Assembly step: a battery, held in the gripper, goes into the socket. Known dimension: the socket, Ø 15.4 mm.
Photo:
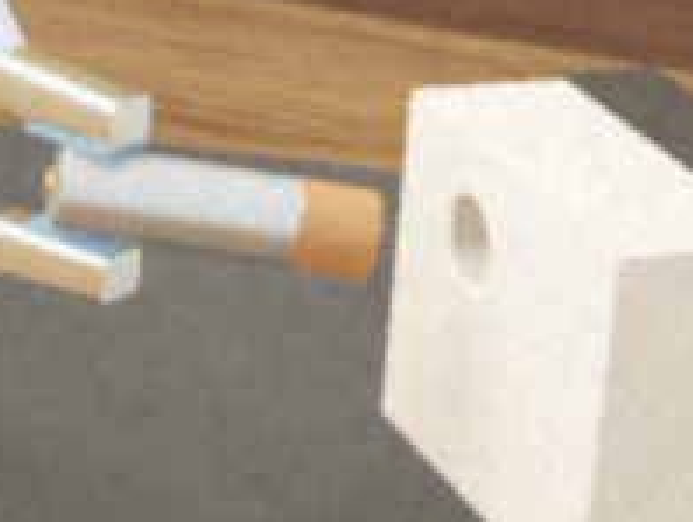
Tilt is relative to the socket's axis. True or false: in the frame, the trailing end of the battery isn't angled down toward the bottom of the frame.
True

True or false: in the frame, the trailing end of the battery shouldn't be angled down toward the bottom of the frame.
False

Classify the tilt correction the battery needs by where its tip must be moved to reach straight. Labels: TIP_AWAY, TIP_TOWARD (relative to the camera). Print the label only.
TIP_AWAY

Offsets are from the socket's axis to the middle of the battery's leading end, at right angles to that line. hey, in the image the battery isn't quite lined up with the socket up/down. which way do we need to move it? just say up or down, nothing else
down

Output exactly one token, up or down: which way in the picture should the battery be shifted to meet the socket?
down

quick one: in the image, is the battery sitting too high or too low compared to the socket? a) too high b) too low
a
